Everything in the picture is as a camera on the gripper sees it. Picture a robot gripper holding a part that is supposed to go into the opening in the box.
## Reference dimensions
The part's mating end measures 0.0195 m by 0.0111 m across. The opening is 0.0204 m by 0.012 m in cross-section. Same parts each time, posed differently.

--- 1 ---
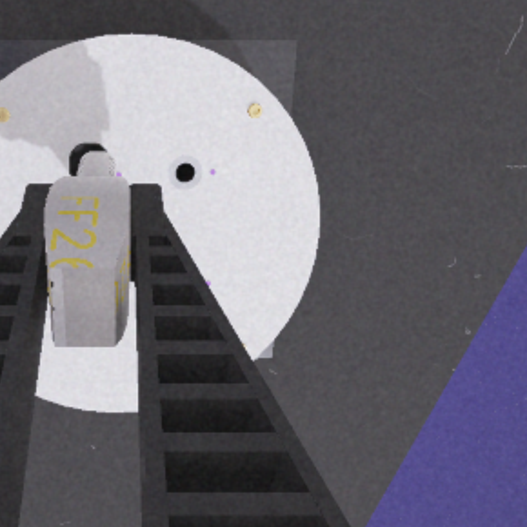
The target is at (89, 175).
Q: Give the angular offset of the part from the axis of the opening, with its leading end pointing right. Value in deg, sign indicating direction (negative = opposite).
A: 6

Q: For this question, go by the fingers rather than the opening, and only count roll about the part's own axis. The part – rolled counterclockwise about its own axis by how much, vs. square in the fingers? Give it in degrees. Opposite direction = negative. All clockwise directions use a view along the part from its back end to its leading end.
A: 0

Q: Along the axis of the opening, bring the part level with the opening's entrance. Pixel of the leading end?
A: (96, 175)

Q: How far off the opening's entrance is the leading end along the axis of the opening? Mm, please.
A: Hard to tell when looking along the axis: about 4 to 21 mm. A look from the side would help.

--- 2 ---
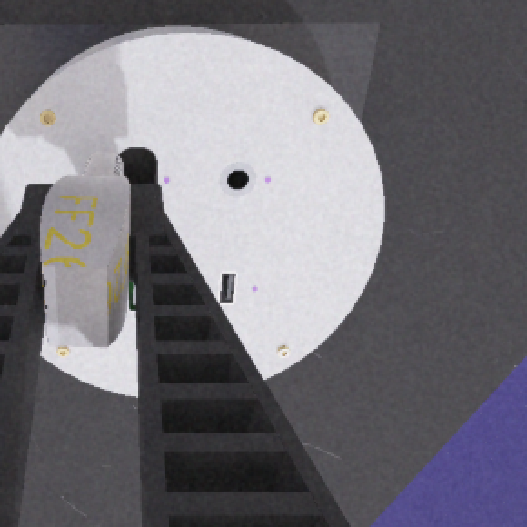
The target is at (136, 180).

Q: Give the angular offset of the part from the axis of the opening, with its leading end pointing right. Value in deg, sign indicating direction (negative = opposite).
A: 2

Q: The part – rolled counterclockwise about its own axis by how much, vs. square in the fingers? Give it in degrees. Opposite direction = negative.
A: 0

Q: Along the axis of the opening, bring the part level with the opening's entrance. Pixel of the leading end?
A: (105, 177)

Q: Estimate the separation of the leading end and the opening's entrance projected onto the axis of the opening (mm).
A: 3.1 mm

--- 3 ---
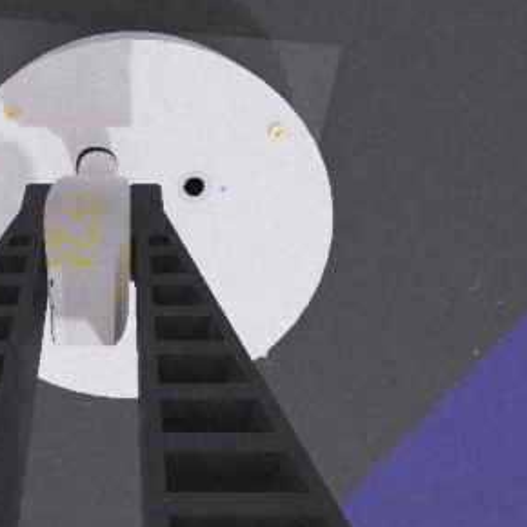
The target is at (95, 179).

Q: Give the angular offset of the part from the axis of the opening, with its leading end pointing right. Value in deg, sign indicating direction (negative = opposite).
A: 0

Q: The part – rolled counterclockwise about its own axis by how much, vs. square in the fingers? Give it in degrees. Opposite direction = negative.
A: 0

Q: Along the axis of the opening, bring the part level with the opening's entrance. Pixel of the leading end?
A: (99, 175)

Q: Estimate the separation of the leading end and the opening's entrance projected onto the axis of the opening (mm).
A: 5.7 mm

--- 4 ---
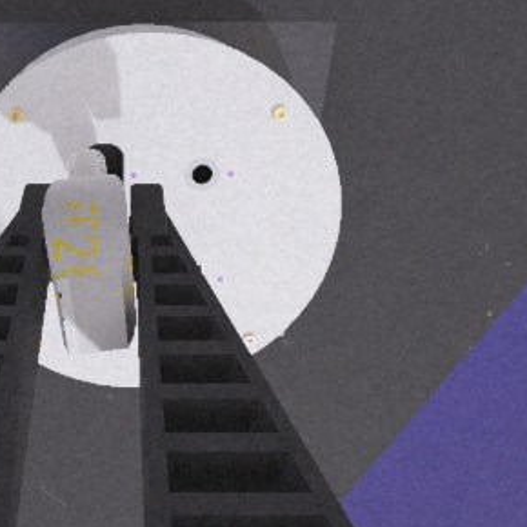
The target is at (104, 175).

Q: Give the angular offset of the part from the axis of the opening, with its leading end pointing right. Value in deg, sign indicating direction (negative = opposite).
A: -2

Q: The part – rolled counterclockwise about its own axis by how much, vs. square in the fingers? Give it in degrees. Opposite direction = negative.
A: 5

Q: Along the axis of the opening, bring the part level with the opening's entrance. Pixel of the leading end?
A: (89, 170)

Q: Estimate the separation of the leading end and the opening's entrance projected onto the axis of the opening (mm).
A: 7.5 mm

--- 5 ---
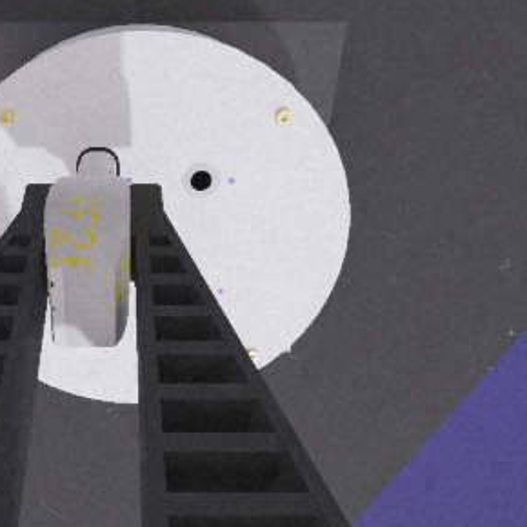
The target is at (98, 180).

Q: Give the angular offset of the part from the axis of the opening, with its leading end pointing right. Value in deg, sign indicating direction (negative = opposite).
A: 0

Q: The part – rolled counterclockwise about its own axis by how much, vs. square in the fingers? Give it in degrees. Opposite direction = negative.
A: 0

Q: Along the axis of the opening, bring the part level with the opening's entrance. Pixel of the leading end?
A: (98, 180)

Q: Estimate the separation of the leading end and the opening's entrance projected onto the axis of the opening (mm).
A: 0.2 mm

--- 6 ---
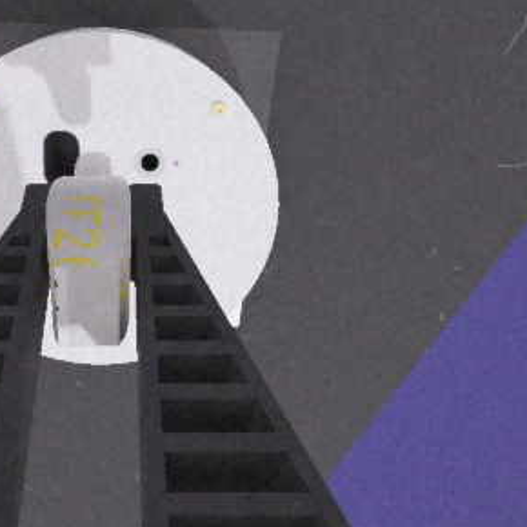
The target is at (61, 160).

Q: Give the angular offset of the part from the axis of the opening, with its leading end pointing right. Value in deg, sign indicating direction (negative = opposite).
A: -2

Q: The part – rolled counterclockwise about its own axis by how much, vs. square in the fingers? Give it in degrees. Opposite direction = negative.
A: 0

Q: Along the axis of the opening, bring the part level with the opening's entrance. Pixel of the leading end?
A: (97, 157)

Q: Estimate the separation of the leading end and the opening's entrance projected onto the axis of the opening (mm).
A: 26.2 mm
